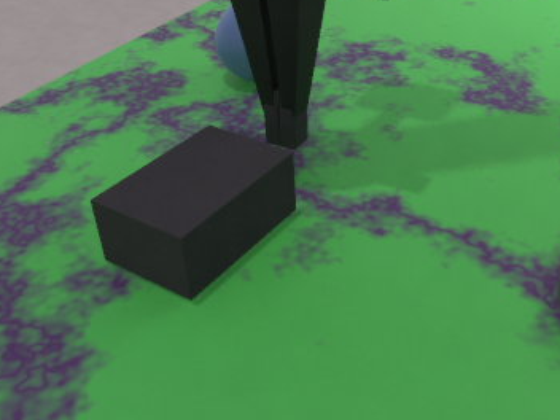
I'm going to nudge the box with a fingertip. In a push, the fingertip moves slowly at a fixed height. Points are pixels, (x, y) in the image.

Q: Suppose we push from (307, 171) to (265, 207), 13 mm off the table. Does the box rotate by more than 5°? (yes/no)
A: yes
